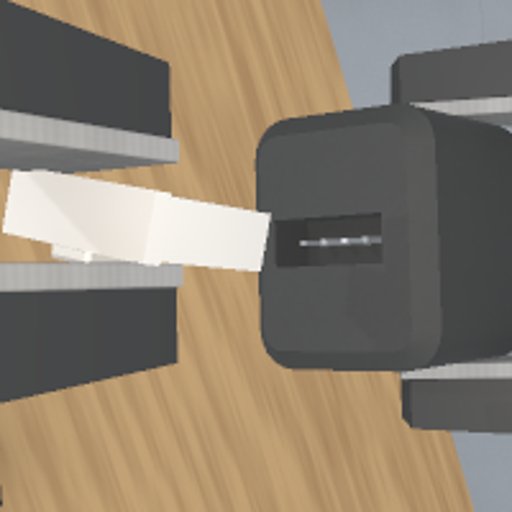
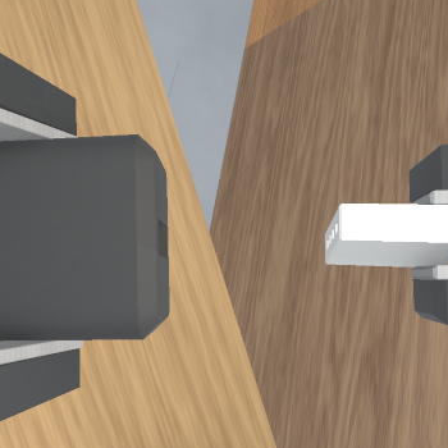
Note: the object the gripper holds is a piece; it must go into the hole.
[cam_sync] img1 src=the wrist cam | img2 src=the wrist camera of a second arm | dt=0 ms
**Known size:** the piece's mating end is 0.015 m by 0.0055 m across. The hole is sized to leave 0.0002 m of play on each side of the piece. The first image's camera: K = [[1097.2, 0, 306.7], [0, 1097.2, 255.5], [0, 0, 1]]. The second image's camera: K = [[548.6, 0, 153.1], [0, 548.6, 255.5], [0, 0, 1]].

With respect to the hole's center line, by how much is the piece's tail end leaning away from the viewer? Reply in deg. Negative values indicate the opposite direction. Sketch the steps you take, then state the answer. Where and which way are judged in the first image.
If it were straight, the piece would be seen about 40° from end-on
It's seen about 38° from end-on
Its tail end leans 40 - 38 = 2° toward the viewer, so its leading end points away from the viewer
=> -2
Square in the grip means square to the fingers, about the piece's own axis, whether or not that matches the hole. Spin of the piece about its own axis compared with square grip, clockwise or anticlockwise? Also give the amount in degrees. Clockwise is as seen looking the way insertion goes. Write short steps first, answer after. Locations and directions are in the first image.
Across its leading end, its midline runs from (200, 258) to (210, 203)
Square in the fingers, that would run from (204, 258) to (205, 202)
So it's rolled about 12° clockwise
=> clockwise, 12°
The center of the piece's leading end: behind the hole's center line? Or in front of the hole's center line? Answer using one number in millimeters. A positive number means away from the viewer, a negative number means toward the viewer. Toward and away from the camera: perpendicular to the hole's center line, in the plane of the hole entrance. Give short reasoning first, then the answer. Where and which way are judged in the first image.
The first image: leading end at (205, 230), hole at (326, 241)
The second image: leading end at (331, 236), hole at (163, 239)
Let g be the gap along the axis, d the offset away from the first image's camera, and s the offset downward in the first image
s ≈ -0.7 mm
In the first image it looks 11.9 mm out along the axis: 0.56 g + 0.83 d = 11.9
In the second image it looks 26.4 mm out along the axis: 1.0 g + 0.1 d + 0.01 s = 26.4
Solving: g = 26.8 mm, d = -3.7 mm
=> -3.7
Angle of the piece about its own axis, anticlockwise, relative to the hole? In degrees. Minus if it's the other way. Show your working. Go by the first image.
Across its leading end, its midline runs from (200, 258) to (210, 203)
Matched to the hole, that would run from (204, 258) to (205, 202)
So it's rolled about 12° clockwise
=> -12
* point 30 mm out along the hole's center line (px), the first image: (155, 236)
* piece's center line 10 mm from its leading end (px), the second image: (399, 237)
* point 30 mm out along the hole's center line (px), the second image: (346, 234)
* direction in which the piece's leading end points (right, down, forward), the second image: [-0.98, -0.03, 0.17]
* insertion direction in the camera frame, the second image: [-0.99, 0.02, 0.12]
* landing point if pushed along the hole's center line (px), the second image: (160, 240)
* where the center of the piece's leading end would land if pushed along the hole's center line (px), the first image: (352, 235)
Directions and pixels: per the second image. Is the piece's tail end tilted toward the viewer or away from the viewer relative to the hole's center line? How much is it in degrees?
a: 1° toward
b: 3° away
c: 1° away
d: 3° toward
d
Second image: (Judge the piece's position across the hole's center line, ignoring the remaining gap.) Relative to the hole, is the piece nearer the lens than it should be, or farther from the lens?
Nearer
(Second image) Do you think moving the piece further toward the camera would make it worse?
Yes
